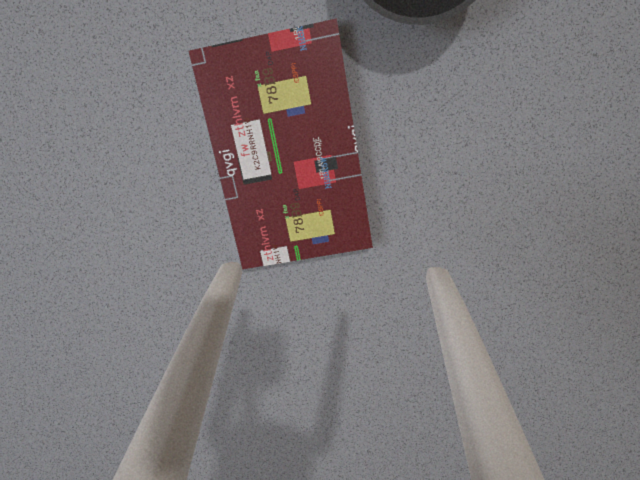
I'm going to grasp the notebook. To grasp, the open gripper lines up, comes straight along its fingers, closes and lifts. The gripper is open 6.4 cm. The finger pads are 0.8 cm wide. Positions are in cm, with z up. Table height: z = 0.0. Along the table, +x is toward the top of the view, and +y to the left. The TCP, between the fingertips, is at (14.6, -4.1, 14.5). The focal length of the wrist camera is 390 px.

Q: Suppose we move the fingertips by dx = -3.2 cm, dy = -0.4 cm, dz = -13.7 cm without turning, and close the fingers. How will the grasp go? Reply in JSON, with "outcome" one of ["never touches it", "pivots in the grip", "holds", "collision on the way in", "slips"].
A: {"outcome": "collision on the way in"}

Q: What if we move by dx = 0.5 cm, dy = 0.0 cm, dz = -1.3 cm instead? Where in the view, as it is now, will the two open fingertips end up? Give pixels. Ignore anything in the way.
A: (249, 246) and (419, 250)

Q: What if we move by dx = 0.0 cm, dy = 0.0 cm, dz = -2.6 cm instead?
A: (256, 248) and (412, 252)

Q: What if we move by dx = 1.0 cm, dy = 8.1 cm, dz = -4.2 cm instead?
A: (85, 215) and (224, 218)

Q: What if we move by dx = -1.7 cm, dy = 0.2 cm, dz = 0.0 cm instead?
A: (238, 313) and (418, 318)
